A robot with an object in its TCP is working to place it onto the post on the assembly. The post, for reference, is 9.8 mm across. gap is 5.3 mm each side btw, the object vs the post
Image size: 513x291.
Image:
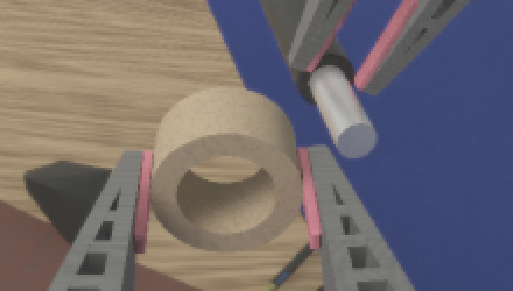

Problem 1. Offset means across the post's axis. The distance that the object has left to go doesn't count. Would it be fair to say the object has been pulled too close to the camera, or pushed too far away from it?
pulled
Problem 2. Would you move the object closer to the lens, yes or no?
No
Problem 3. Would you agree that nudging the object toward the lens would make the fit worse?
Yes
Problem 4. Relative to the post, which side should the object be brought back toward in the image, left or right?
Right
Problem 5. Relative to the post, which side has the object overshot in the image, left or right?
Left
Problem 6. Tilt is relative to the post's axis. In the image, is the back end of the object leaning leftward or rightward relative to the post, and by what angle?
Leftward, 7°
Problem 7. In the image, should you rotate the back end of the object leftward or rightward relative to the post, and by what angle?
Rightward, 7°
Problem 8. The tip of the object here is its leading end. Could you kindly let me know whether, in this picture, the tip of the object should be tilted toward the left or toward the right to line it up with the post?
The tip should be tilted toward the left.
